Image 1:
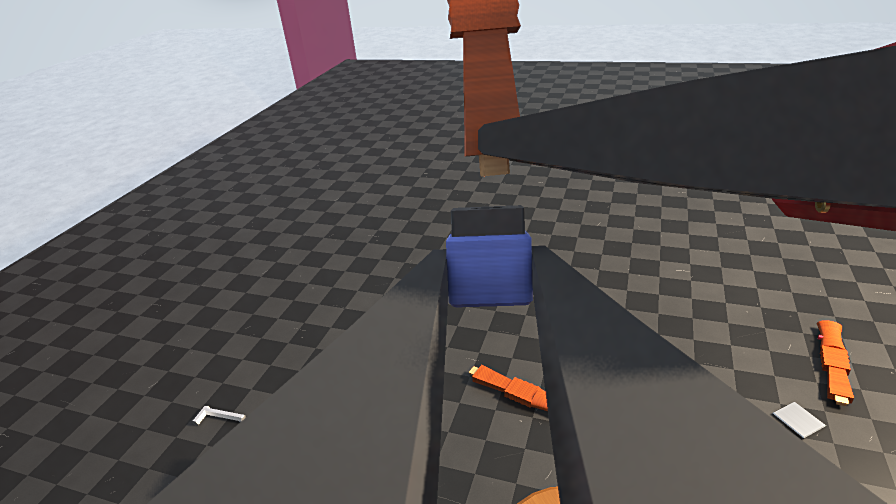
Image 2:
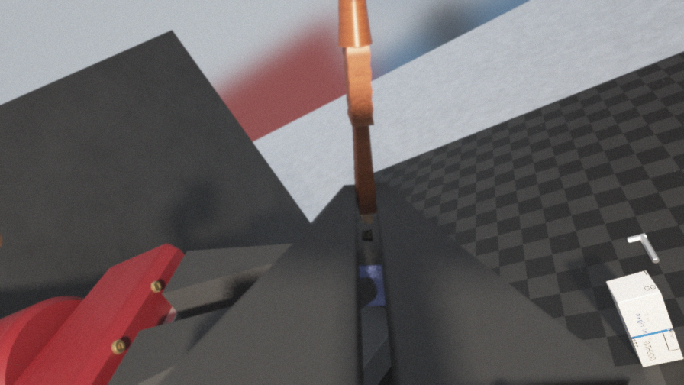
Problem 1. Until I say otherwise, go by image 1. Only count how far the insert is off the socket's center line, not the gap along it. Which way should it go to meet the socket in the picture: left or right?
Left

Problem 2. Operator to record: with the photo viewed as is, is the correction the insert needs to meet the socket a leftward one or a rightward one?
Leftward

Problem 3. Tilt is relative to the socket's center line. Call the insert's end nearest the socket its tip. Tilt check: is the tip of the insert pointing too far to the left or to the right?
right
